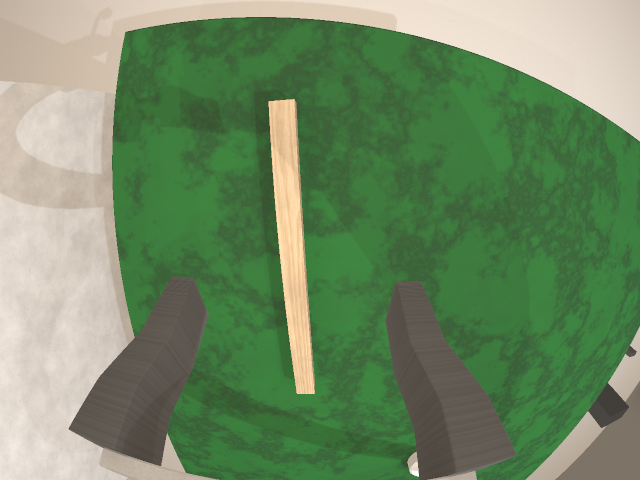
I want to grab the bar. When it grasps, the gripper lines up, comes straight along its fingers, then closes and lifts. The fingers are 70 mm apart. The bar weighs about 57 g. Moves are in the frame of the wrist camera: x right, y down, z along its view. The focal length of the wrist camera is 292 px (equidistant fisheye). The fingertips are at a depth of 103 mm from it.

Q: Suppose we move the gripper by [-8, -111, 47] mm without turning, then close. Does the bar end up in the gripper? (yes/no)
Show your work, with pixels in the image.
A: Open fingertips: [230, 87] and [350, 84]
Their height above the table: 59 mm
Way in: clear.
Between the pads: nothing. They close 108 mm to the side of it.
Answer: no

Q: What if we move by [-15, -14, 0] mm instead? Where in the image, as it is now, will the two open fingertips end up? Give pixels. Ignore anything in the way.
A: [166, 260] and [350, 265]

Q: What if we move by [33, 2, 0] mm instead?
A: [288, 306] and [469, 303]

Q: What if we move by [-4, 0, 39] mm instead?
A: [224, 283] and [364, 286]

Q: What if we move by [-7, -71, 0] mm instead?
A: [191, 116] and [368, 111]

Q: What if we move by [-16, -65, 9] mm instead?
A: [180, 138] and [344, 133]

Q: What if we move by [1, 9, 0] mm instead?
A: [205, 320] and [392, 325]

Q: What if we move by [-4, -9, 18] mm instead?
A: [209, 269] and [372, 273]

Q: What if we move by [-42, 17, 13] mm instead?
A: [136, 321] and [280, 335]
